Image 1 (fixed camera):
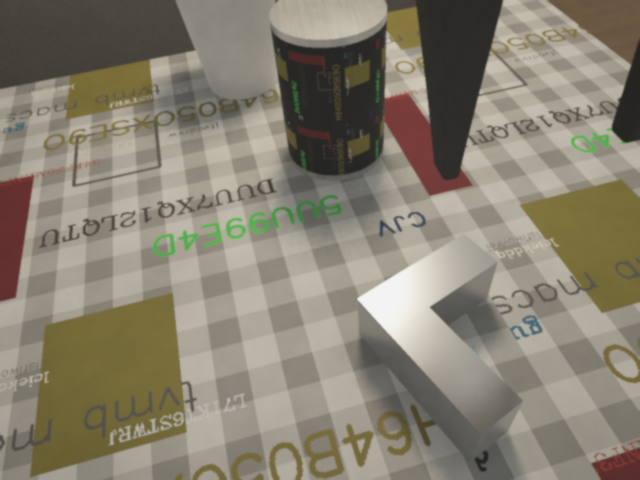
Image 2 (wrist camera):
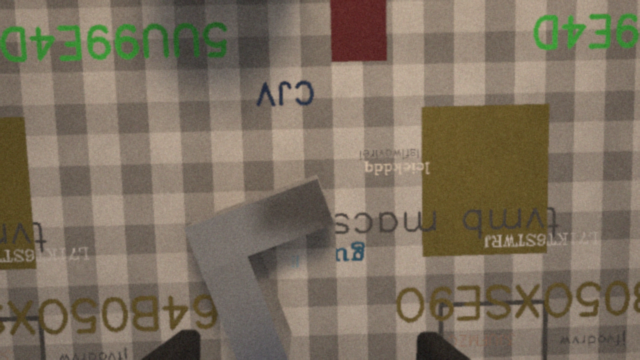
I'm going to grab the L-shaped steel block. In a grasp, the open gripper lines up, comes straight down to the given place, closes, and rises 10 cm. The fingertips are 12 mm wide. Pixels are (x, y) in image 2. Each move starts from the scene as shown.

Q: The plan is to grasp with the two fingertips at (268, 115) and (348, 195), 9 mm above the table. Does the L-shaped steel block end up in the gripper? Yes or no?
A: No

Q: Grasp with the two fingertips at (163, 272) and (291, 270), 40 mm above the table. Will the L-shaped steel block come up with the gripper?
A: No

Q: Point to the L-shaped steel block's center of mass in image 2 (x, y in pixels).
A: (257, 259)

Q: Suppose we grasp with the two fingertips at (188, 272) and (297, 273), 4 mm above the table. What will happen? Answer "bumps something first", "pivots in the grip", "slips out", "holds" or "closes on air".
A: pivots in the grip

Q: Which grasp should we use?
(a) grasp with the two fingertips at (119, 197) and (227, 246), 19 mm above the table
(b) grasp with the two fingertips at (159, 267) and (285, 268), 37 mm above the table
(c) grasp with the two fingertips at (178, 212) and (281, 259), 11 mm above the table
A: (c)
